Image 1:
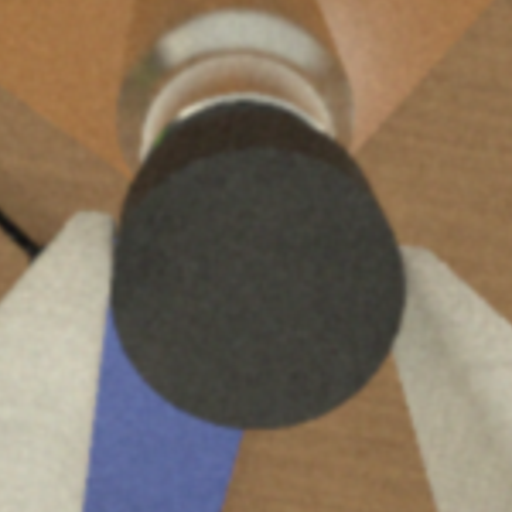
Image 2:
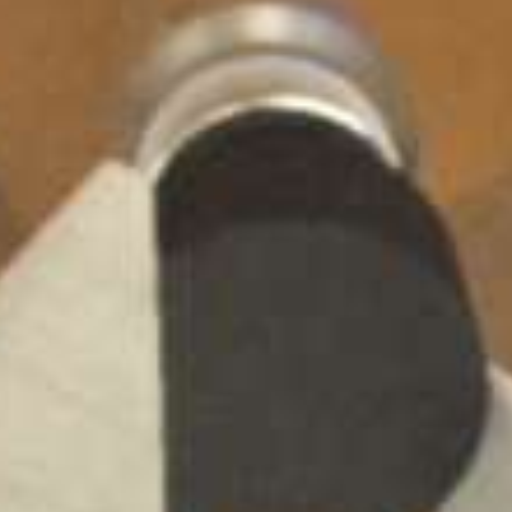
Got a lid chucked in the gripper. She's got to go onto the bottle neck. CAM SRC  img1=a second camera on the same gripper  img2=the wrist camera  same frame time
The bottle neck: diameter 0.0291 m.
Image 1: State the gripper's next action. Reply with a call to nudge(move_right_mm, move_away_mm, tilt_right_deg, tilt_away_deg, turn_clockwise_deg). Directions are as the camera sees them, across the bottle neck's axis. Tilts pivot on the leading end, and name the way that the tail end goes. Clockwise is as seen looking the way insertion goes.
nudge(-0.3, 0.4, -1, 7, 0)
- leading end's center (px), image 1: (249,236)
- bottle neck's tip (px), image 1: (242,192)
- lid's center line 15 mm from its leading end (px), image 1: (256,286)
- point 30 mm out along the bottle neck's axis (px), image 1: (255,313)
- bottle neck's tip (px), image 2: (276,235)
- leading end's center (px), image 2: (283,294)
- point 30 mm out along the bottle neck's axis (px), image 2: (303,376)
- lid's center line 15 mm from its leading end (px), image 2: (288,389)
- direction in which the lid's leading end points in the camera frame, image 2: [0.02, -0.29, 0.96]
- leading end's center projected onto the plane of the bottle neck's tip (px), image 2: (272,238)
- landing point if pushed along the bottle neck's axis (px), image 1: (244,189)
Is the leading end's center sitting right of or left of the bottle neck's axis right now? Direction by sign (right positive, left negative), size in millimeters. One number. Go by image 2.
0
